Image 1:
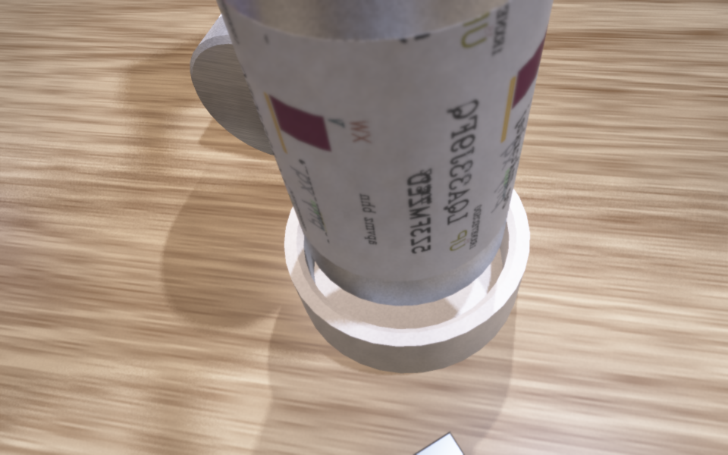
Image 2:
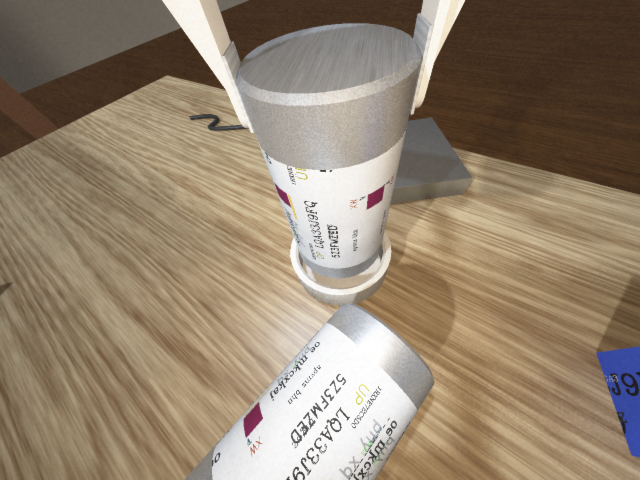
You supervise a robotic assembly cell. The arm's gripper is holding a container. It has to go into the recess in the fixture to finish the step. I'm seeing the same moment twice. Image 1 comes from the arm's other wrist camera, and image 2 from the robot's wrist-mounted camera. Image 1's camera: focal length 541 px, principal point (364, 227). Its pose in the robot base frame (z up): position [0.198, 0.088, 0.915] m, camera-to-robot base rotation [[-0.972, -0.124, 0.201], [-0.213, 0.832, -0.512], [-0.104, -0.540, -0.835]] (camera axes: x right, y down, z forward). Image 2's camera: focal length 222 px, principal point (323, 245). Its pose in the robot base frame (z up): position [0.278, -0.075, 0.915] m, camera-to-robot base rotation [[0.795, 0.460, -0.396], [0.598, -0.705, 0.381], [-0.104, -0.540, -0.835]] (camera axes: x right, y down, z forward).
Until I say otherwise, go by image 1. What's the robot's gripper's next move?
It's lined up and straight, so slide it straight in.
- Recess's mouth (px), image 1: (404, 229)
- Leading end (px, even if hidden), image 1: (403, 218)
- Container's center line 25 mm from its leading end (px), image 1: (399, 166)
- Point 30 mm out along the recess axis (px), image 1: (399, 170)
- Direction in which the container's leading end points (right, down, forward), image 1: [0.10, 0.54, 0.84]
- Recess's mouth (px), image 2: (339, 247)
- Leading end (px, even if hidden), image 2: (339, 242)
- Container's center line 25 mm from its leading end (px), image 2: (337, 221)
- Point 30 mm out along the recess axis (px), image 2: (337, 222)
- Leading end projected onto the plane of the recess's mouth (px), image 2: (339, 247)
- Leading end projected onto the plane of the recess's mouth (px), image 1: (404, 229)
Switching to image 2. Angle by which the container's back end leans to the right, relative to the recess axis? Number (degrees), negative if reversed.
0.0
